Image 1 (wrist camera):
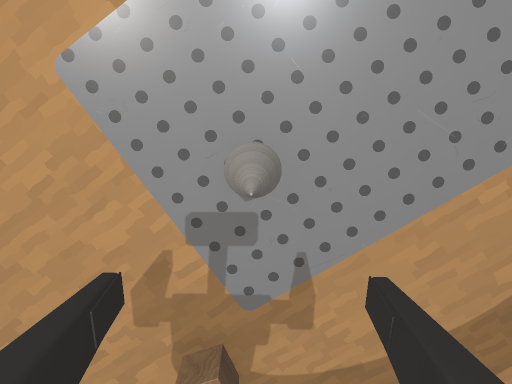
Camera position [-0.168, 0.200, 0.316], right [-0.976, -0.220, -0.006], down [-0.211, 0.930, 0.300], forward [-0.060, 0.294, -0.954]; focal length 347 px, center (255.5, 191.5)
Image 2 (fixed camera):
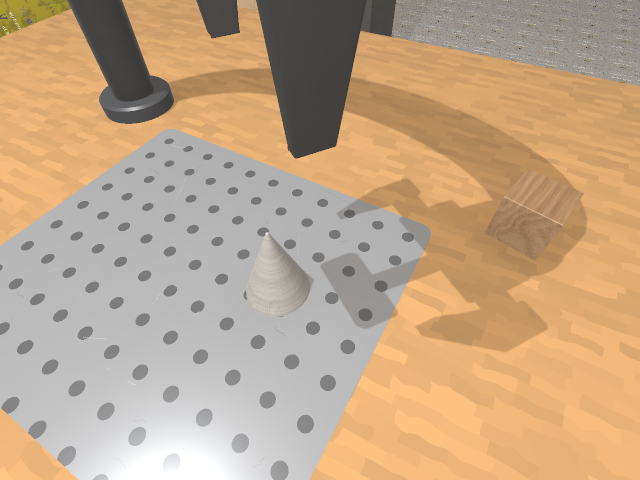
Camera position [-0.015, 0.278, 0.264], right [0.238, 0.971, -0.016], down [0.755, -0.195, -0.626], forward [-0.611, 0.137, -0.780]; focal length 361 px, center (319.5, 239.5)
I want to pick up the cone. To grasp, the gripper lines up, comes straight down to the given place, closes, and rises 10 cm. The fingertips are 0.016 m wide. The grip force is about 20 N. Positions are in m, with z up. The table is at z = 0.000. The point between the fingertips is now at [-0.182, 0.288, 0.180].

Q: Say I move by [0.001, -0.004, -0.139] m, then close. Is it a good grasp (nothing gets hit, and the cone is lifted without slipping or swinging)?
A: Yes.

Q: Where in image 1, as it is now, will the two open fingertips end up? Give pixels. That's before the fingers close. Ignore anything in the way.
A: [184, 189] and [316, 191]

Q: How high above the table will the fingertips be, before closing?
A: 0.041 m

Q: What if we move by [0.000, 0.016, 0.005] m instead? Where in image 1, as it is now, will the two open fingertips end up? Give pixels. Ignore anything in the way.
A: [115, 323] and [358, 327]

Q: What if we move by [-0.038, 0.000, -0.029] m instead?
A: [212, 270] and [417, 274]

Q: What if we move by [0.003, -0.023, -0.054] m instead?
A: [157, 200] and [346, 203]

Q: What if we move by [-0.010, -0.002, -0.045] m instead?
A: [170, 243] and [362, 246]

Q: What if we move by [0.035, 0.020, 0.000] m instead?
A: [43, 309] and [281, 312]

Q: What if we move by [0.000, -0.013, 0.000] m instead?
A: [126, 262] and [375, 267]

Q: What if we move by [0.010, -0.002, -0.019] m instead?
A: [117, 259] and [336, 262]
